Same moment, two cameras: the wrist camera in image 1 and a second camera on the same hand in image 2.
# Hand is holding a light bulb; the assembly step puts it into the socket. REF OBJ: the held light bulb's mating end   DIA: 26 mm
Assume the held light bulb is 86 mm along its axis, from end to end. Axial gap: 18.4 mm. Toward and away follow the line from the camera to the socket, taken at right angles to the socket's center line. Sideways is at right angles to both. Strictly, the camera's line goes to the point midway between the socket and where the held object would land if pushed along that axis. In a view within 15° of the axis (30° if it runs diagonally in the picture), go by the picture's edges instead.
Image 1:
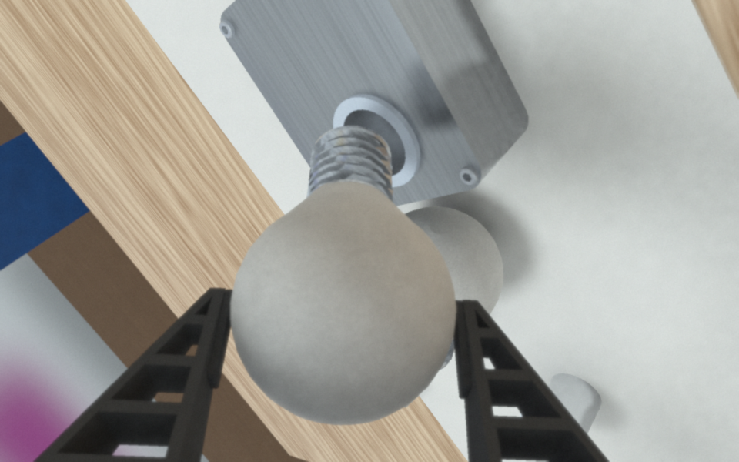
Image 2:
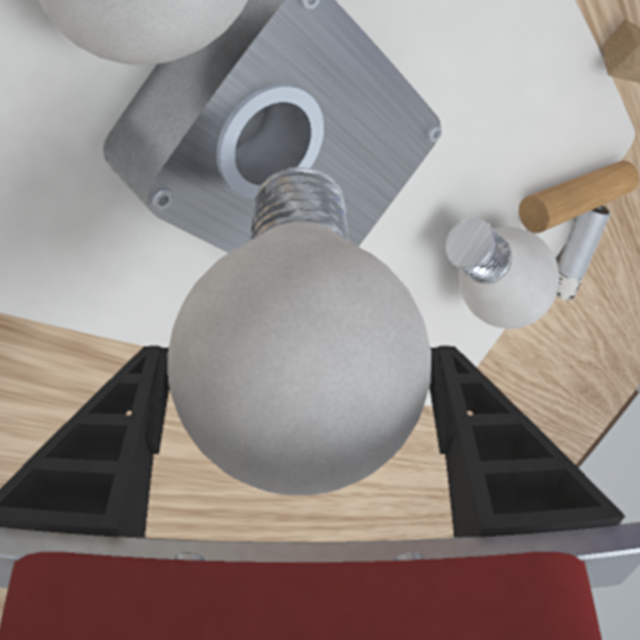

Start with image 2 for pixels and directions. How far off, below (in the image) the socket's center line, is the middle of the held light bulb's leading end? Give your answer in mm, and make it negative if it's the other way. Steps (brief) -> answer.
Leading end at (299, 204), socket at (274, 144)
Gap along the axis ≈ 18.4 mm
Pushed straight in, it lands at (263, 176)
Its miss has a component of 31.7 px toward the bottom of the picture
Scale that way ≈ 3.4 px/mm
Offset = 31.7 / 3.4 = 9.3 mm
=> 9.3
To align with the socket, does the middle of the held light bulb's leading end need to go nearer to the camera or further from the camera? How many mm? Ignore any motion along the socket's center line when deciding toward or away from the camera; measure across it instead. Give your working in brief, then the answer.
Image 2: leading end at (299, 204), socket at (274, 144)
Image 1: leading end at (351, 155), socket at (373, 144)
Let g be the gap along the axis, d the offset away from image 2's camera, and s the offset downward in image 2
s ≈ 9.3 mm
In image 2 it looks 15.3 mm out along the axis: 0.67 g + 0.74 d - 0.03 s = 15.3
In image 1 it looks 7.6 mm out along the axis: 0.77 g - 0.17 d - 0.62 s = 7.6
Solving: g = 18.3 mm, d = 4.4 mm
=> 4.4 mm nearer
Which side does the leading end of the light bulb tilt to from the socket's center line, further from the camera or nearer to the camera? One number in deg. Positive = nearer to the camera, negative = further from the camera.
-24
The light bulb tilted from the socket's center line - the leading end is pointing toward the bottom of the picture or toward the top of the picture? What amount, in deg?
26° up
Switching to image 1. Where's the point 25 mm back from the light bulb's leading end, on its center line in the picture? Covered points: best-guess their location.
(349, 212)
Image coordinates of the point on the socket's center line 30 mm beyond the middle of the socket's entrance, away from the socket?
(319, 191)
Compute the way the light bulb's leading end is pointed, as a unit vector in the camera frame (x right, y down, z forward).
[0.02, -0.74, 0.68]
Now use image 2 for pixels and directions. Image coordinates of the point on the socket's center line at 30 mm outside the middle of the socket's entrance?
(337, 189)
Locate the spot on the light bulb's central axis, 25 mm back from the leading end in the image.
(299, 261)
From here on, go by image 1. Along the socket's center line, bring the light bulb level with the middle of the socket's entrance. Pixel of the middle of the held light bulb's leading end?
(384, 127)
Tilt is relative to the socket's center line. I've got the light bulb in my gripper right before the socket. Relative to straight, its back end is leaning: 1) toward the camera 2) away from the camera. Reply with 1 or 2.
1
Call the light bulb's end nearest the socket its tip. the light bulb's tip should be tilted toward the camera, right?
yes
